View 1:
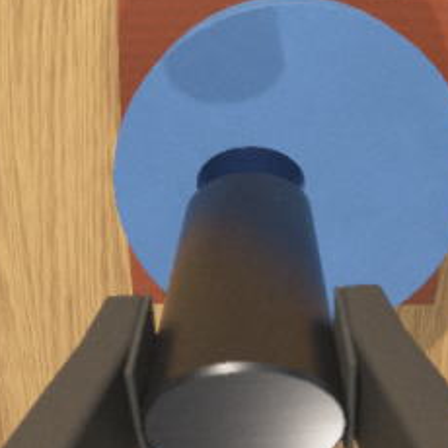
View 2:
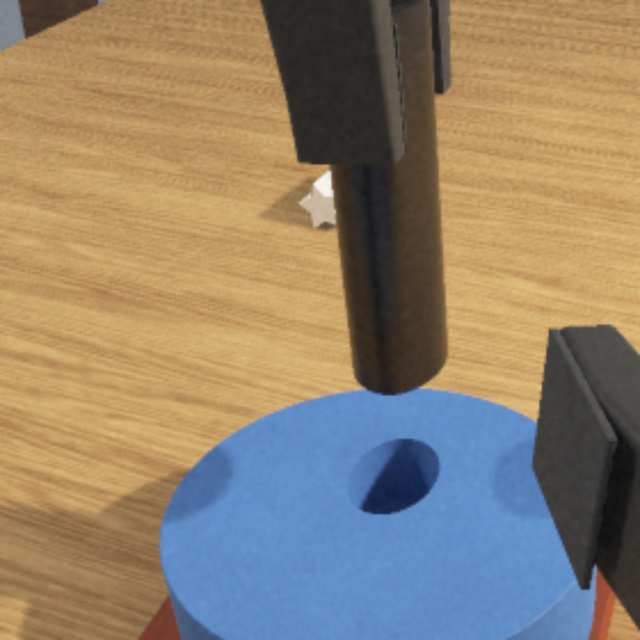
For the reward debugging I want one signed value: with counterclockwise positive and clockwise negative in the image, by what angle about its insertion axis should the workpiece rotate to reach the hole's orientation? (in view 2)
-3°
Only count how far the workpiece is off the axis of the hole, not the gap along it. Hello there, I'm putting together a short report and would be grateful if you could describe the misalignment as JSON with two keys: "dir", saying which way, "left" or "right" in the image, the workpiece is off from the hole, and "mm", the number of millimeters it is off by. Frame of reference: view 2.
{"dir": "right", "mm": 5.1}
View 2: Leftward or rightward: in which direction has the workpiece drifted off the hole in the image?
Rightward
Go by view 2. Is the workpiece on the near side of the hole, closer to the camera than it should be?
Yes
